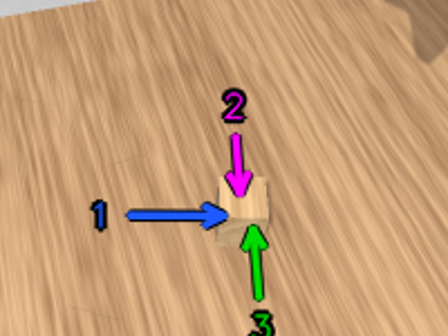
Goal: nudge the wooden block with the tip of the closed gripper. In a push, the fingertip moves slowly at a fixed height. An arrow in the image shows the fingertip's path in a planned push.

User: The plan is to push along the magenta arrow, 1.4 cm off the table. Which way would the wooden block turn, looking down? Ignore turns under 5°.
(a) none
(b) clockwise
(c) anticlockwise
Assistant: a
